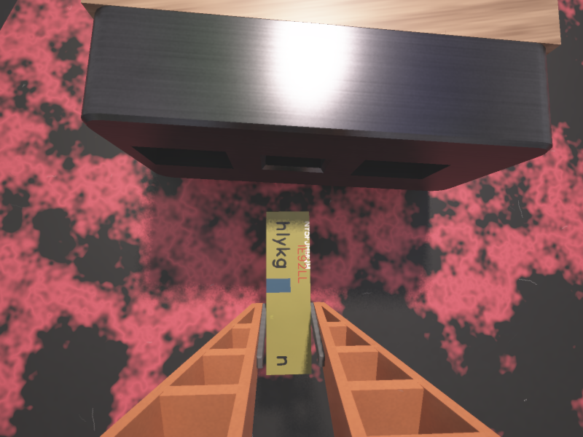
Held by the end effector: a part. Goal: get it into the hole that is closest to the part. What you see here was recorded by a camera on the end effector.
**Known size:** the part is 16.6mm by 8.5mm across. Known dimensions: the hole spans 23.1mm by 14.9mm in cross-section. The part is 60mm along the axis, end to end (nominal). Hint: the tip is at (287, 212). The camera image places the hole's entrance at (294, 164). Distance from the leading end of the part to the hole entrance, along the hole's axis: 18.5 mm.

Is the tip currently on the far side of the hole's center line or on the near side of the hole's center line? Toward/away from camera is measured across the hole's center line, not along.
far side
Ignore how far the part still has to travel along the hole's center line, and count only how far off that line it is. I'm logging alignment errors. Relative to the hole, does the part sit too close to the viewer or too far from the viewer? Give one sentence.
It sits too far from the viewer.
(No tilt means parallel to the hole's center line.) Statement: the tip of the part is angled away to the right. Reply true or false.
false
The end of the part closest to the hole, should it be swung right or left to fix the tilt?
It should be swung right.
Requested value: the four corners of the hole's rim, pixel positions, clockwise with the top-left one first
(264, 156), (327, 160), (320, 171), (265, 168)
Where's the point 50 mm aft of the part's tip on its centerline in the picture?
(288, 342)
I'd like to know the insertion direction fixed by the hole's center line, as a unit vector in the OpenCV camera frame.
[0.04, -0.99, 0.12]
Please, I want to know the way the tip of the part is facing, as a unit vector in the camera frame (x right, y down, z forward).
[-0.01, -0.99, 0.10]
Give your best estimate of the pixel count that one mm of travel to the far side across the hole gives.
0.8
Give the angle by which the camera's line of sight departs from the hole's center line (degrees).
73°
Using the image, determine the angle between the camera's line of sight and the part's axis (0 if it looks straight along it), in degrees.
83°
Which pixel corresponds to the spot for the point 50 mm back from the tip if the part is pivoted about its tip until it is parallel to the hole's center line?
(282, 342)
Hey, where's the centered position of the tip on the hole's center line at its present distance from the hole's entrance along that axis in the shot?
(292, 211)
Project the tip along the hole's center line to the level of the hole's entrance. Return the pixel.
(289, 168)
